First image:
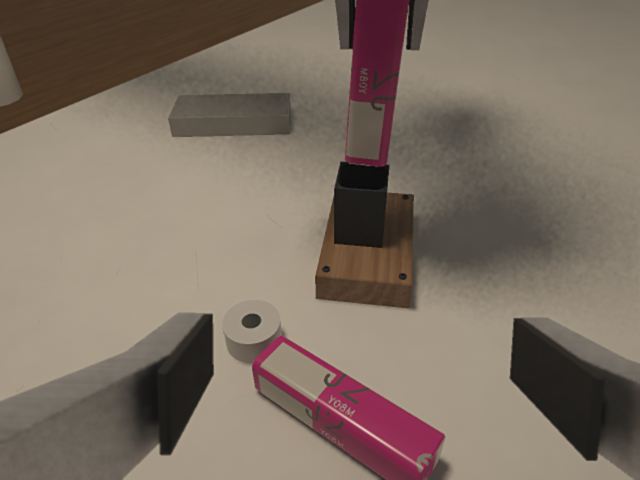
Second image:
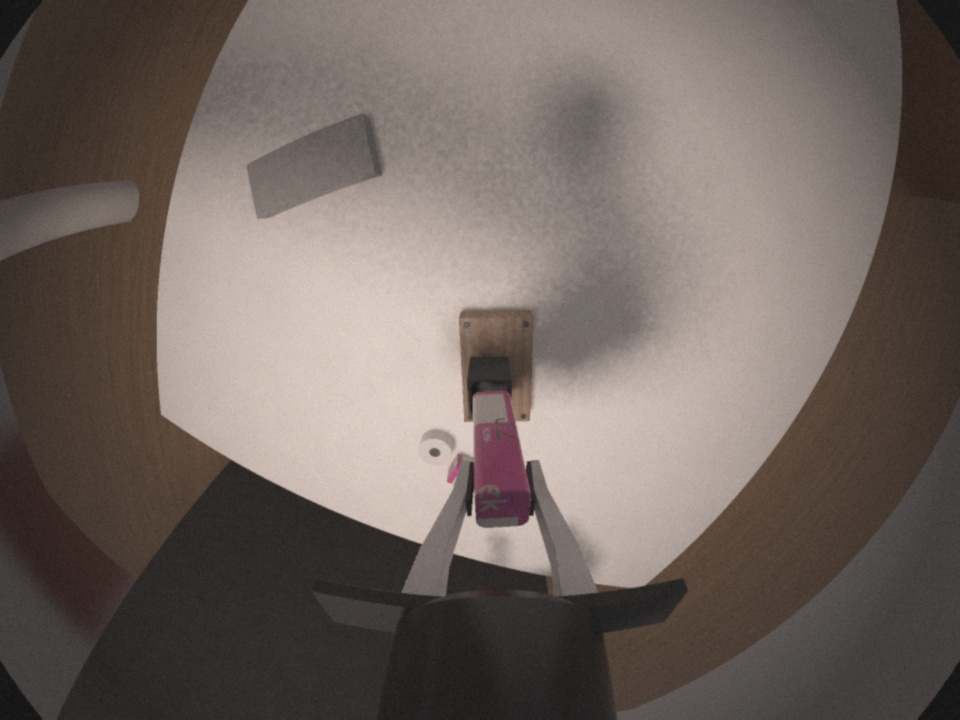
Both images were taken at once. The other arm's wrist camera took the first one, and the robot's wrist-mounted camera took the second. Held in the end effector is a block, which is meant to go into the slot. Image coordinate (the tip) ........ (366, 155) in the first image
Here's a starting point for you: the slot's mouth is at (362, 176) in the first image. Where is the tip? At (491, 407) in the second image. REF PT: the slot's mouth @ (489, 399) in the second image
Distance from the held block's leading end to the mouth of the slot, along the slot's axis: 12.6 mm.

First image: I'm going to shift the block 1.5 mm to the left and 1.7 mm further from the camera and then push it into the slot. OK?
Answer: No. That move goes the wrong way. Swing the block's rear end 3° to the left, pivoting on its tip. Move the block 1.5 mm to the left and 1.7 mm nearer to the camera. Then guide it straight in.
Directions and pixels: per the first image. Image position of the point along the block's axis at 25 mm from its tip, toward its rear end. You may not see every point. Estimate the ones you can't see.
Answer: (371, 113)
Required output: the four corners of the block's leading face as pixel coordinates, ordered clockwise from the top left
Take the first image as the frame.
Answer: (349, 143), (387, 147), (385, 167), (345, 163)
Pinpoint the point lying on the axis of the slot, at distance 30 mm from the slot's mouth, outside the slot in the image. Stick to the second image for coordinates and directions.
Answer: (489, 424)
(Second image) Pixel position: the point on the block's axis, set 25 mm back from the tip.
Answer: (494, 429)
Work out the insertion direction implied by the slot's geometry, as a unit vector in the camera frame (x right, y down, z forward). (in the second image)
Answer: [0.02, -0.38, 0.92]
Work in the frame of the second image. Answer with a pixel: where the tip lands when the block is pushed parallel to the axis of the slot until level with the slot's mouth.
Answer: (491, 397)
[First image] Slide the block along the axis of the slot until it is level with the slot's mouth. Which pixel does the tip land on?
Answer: (365, 174)
